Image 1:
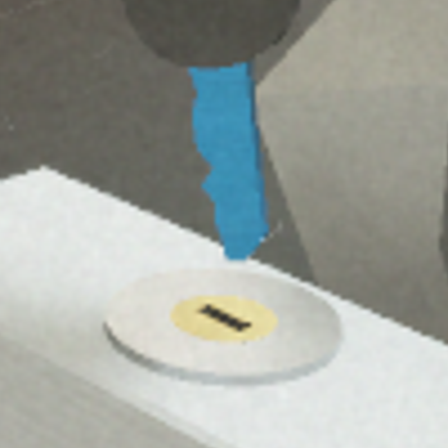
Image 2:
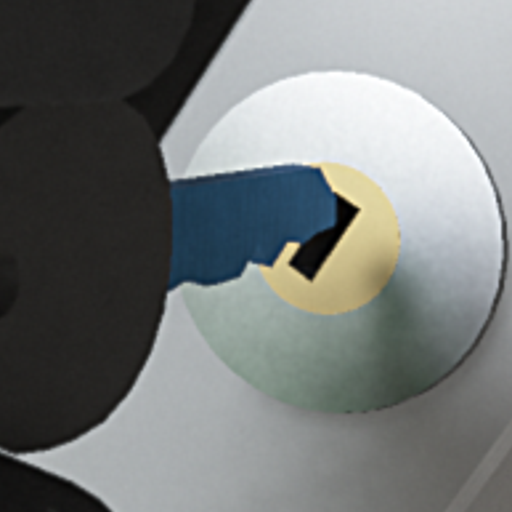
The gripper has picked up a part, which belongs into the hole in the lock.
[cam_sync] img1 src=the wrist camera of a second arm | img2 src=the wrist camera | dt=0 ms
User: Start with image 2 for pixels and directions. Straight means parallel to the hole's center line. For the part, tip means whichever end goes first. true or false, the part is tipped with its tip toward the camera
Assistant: true
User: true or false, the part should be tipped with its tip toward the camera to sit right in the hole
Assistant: false
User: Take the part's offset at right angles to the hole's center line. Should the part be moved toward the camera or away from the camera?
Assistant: away from the camera
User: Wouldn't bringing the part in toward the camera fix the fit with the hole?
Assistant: No
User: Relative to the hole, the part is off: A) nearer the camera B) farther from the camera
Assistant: A
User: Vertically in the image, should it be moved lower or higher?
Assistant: Lower
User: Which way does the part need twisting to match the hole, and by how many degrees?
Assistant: Clockwise, 26°
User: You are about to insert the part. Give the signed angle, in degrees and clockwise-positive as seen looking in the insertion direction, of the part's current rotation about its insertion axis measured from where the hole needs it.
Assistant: -26°
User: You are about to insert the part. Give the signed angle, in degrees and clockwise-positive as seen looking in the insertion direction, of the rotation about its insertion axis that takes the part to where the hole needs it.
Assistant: +26°
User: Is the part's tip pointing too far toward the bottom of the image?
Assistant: No
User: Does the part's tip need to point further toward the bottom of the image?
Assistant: Yes
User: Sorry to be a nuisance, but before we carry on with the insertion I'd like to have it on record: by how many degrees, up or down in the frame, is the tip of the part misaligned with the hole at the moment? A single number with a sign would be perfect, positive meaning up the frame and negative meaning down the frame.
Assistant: +13°
